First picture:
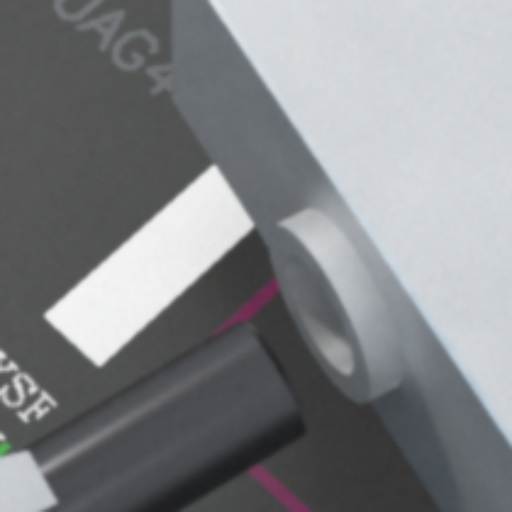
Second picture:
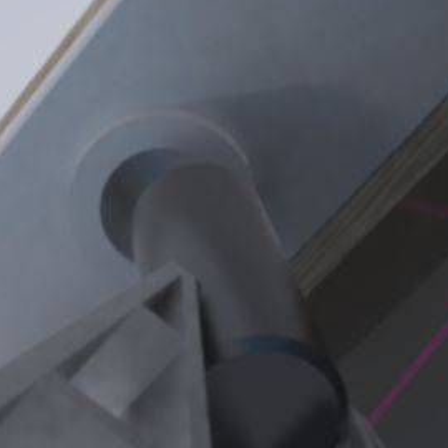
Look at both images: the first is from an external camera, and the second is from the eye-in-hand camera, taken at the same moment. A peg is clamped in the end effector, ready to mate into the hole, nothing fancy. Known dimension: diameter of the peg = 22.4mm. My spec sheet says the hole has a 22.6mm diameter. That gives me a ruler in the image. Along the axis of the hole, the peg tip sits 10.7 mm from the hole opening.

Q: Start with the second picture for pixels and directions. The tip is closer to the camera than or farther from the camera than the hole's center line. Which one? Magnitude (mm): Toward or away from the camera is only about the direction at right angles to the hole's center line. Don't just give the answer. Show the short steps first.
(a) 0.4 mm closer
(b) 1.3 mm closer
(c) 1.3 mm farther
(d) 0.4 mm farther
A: The second picture: tip at [197, 224], hole at [163, 211]
The first picture: tip at [278, 373], hole at [318, 314]
Let g be the gap along the axis, d the offset away from the second picture's camera, and s the offset to the right in the second picture
s ≈ 5.9 mm
In the second picture it looks 1.8 mm out along the axis: 0.31 g + 0.95 d - 0.05 s = 1.8
In the first picture it looks 10.8 mm out along the axis: 0.97 g + 0.23 d + 0.12 s = 10.8
Solving: g = 10.7 mm, d = -1.3 mm
Answer: b

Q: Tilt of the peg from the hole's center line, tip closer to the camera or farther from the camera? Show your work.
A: Tip at [197, 224]
50 mm back along its center line: [243, 381]
If it were straight, that would be at [202, 358]
The difference has a component of 23.8 px farther from the camera
At about 7.23 px/mm, that's 23.8 / 7.23 = 3.3 mm
Its back end leans asin(3.3 / 50) = 4° that way, so its tip points closer to the camera
Answer: Closer

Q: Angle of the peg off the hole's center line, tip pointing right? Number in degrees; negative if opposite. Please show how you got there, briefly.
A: Tip at [197, 224]
50 mm back along its center line: [243, 381]
If it were straight, that would be at [202, 358]
The difference has a component of 41.9 px right
At about 8.12 px/mm, that's 41.9 / 8.12 = 5.2 mm
Its back end leans asin(5.2 / 50) = 6° that way, so its tip points left
Answer: -6
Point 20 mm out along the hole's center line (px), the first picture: [217, 366]
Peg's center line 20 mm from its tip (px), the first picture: [177, 434]
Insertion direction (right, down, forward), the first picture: [0.87, -0.40, 0.27]
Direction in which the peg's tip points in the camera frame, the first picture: [0.86, -0.48, 0.18]
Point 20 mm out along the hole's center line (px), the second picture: [161, 250]
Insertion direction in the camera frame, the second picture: [-0.05, -0.45, 0.89]
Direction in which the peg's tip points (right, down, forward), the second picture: [-0.15, -0.50, 0.85]
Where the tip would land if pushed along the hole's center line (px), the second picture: [197, 205]
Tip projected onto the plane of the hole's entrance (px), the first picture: [332, 345]

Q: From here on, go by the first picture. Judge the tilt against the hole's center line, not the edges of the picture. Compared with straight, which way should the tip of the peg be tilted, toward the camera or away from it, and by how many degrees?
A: Away from the camera, 6°

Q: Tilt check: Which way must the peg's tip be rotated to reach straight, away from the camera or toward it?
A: The tip must be rotated 6° away from the camera.
